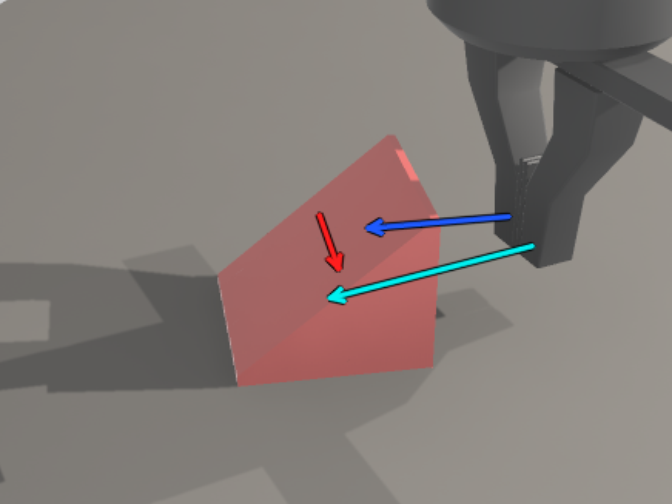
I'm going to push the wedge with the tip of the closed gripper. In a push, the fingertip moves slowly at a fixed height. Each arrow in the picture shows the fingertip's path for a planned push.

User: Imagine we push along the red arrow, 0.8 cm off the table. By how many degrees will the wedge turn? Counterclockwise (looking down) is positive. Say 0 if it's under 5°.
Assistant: 0
